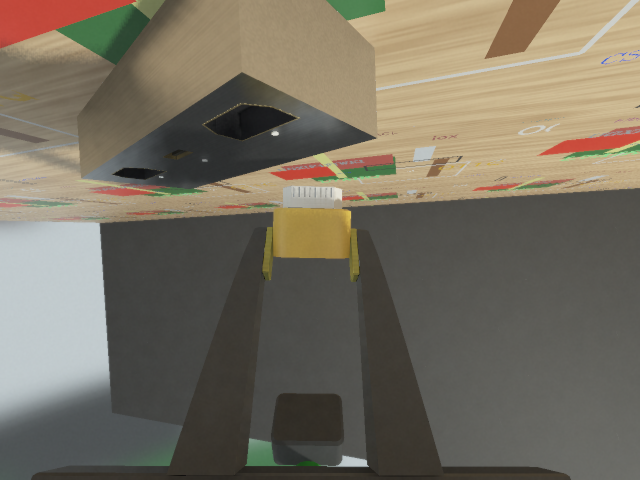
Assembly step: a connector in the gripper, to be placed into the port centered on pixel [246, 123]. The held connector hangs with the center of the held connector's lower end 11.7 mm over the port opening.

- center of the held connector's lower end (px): [312, 188]
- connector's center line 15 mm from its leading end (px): [311, 227]
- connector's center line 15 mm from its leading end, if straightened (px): [314, 227]
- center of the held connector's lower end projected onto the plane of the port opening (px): [311, 158]

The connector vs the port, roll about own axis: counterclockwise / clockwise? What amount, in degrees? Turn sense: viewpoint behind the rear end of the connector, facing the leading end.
41° clockwise

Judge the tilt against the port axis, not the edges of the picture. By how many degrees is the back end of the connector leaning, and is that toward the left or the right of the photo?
3°, toward the left.

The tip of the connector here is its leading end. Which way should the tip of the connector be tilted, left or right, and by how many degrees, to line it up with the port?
Left, 3 degrees

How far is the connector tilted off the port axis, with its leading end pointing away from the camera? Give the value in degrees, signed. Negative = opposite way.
-1

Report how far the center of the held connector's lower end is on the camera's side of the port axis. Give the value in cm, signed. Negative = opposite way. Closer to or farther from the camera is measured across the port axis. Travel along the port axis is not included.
-3.42
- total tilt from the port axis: 4°
